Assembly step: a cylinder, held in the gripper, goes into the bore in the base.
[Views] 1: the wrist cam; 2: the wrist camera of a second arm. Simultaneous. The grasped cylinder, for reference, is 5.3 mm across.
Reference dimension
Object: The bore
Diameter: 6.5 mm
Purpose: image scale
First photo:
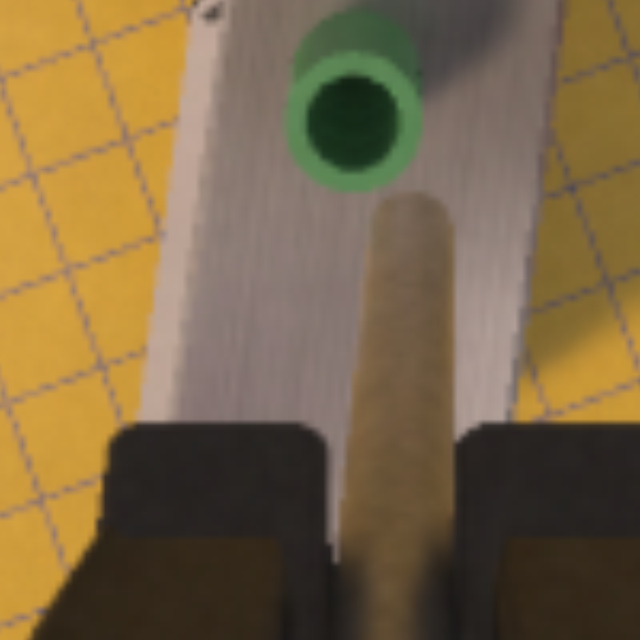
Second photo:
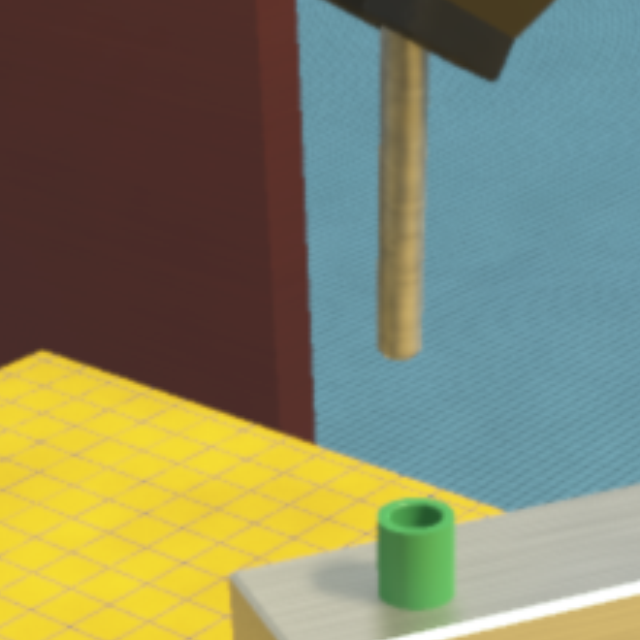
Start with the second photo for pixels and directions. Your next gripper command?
Move the cylinder 1.8 mm right and 3.4 mm towards the camera. Then guide it straight in.
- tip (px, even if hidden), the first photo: (411, 229)
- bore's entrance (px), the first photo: (353, 122)
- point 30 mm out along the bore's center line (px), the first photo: (343, 305)
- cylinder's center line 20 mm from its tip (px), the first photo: (403, 390)
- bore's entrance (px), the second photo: (415, 515)
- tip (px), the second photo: (398, 353)
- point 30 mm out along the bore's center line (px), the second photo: (413, 266)
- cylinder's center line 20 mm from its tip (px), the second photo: (402, 176)
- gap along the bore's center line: 18.7 mm
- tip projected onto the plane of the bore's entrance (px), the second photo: (400, 502)
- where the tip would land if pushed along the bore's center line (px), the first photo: (408, 125)

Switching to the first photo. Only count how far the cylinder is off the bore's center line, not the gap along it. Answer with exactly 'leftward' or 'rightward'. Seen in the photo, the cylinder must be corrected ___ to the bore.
leftward

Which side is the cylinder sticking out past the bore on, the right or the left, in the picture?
right
